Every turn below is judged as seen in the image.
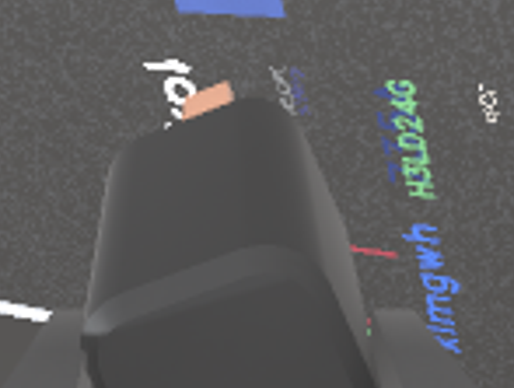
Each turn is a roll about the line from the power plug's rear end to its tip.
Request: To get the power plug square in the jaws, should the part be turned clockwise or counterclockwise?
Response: Clockwise

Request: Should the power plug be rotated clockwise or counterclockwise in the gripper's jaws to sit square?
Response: Clockwise
